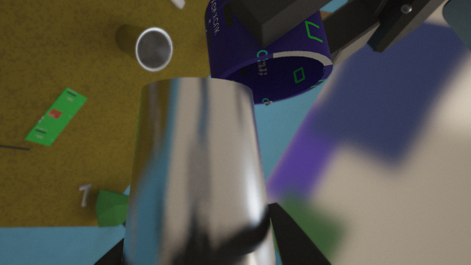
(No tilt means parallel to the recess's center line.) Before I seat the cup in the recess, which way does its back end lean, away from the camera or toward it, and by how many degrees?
Away from the camera, by 7 degrees.
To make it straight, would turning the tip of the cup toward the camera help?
No
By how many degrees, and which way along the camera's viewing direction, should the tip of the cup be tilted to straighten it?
7° away from the camera
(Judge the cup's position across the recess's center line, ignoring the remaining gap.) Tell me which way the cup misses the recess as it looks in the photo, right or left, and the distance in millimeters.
Left, 30.7 millimeters
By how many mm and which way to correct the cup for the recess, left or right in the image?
30.7 mm right
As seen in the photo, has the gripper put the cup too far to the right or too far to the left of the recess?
It has put it too far to the left.
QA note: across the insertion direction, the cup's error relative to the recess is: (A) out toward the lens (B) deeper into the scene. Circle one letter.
A
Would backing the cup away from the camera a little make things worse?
No
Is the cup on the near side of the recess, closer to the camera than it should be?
Yes
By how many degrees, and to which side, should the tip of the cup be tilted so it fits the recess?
6° to the left
